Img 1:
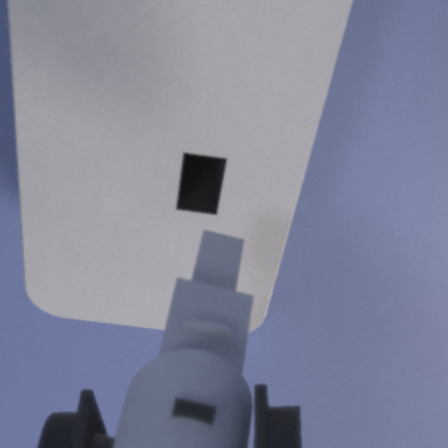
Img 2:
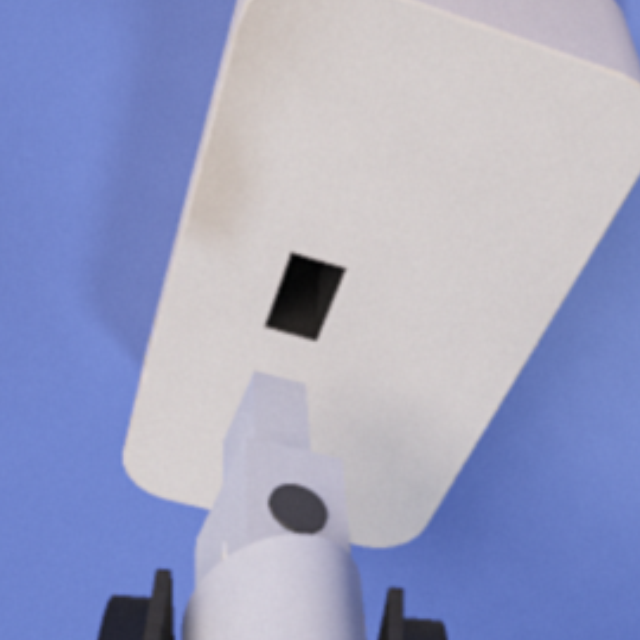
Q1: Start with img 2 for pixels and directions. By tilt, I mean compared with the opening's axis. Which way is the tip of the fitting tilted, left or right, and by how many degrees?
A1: Left, 5 degrees

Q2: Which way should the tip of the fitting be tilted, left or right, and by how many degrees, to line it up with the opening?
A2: Right, 5 degrees

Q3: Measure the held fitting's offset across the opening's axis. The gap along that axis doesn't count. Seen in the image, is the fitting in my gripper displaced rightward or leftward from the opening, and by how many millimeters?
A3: Leftward, 4.5 mm

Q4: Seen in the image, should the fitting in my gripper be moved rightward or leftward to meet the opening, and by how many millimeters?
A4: Rightward, 4.5 mm

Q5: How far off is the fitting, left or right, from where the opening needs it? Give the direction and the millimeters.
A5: 4.5 mm left

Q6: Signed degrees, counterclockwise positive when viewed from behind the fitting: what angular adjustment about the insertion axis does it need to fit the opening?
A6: +3

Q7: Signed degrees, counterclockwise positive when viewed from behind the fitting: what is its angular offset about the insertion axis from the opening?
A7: -3

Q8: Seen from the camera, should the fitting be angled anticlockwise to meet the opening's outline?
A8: Yes

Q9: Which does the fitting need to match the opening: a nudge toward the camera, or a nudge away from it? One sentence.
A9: It needs a nudge toward the camera.
